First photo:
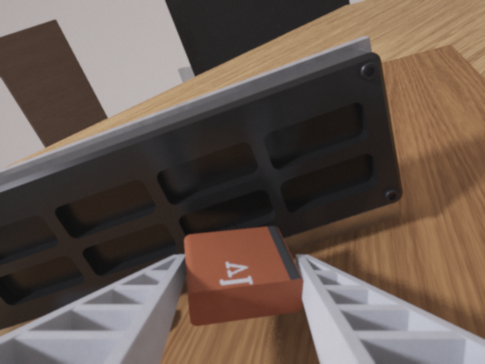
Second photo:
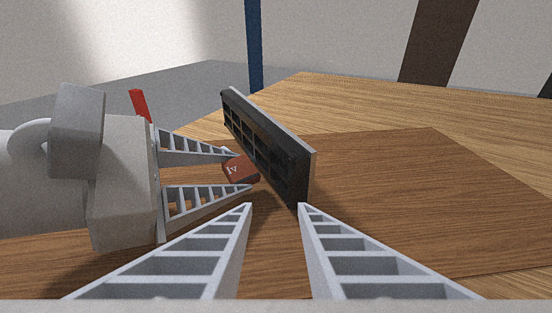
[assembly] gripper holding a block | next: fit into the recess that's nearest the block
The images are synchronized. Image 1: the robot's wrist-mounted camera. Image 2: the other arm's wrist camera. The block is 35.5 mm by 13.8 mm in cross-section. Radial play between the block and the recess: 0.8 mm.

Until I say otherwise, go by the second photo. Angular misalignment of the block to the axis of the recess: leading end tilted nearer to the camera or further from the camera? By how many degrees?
further, 3°
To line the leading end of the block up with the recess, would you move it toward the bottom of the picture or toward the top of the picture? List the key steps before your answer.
Leading end at [252, 167], recess at [261, 160]
Gap along the axis ≈ 11.1 mm
Pushed straight in, it lands at [261, 164]
Its miss has a component of 3.7 px toward the bottom of the picture
Scale that way ≈ 0.88 px/mm
Offset = 3.7 / 0.88 = 4.2 mm
Final answer: up
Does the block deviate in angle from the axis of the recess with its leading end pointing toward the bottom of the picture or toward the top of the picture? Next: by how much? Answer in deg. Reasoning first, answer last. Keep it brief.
Leading end at [252, 167]
20 mm back along its center line: [236, 173]
If it were straight, that would be at [235, 172]
The difference has a component of 1.9 px toward the bottom of the picture
At about 0.92 px/mm, that's 1.9 / 0.92 = 2.1 mm
Its back end leans asin(2.1 / 20) = 6° that way, so its leading end points toward the top of the picture
Final answer: up, 6°
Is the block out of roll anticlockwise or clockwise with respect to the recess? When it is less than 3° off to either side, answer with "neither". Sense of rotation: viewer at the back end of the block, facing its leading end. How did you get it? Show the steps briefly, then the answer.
Across its leading end, its midline runs from [245, 156] to [260, 178]
Matched to the recess, that would run from [245, 160] to [260, 175]
So it's rolled about 19° clockwise
Final answer: clockwise
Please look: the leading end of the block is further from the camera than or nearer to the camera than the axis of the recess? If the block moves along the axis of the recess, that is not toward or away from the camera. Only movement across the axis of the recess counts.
further
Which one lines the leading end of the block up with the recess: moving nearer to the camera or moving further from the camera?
nearer
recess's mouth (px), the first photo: [227, 218]
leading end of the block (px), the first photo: [232, 245]
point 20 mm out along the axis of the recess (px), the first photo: [228, 248]
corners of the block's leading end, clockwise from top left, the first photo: [183, 234], [279, 225], [277, 255], [186, 265]
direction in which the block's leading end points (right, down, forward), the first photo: [-0.18, -0.44, 0.88]
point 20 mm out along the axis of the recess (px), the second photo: [244, 165]
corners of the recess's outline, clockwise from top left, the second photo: [254, 147], [268, 163], [268, 175], [255, 158]
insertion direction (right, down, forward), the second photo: [0.89, -0.25, 0.38]
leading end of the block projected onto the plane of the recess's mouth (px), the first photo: [231, 229]
